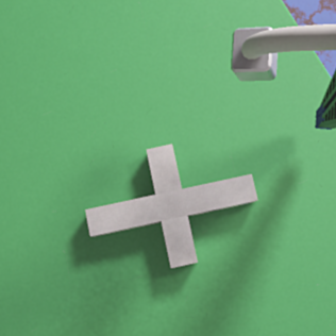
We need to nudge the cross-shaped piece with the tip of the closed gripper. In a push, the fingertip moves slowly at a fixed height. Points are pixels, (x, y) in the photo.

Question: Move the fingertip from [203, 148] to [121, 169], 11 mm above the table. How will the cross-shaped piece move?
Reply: It slides, and turns counterclockwise by about 45° (seen from above).
